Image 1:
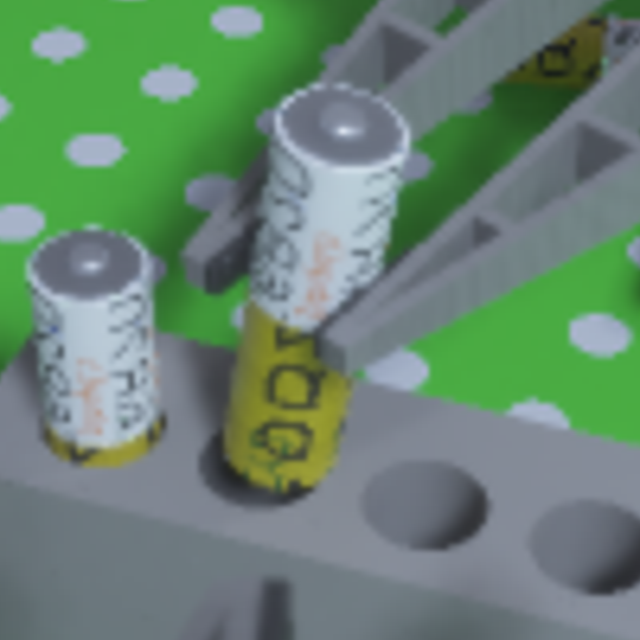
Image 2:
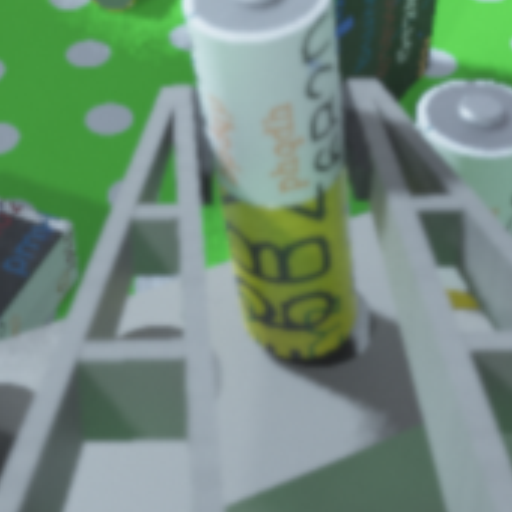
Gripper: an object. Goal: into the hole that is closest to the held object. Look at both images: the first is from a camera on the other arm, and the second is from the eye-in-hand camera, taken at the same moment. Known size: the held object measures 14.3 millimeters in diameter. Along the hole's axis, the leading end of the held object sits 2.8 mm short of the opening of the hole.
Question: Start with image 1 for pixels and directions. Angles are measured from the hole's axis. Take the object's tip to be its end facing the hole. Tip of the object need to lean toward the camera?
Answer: Yes
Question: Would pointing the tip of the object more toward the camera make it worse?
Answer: No
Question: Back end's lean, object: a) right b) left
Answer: a
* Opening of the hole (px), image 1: [261, 463]
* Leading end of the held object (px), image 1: [280, 448]
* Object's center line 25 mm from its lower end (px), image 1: [308, 300]
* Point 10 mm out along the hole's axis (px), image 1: [261, 404]
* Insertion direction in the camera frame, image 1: [-0.04, 0.68, 0.74]
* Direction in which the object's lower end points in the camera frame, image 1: [-0.17, 0.63, 0.76]
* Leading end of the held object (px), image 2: [299, 312]
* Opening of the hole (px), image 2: [311, 317]
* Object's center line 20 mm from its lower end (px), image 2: [284, 203]
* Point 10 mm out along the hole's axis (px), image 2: [315, 263]
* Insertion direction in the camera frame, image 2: [0.05, 0.79, 0.61]
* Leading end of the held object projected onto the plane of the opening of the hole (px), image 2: [298, 327]
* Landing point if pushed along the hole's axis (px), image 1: [280, 464]
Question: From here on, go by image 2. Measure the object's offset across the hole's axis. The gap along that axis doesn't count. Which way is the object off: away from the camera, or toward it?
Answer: toward
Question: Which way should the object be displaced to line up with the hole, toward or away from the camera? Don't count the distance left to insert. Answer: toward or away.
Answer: away
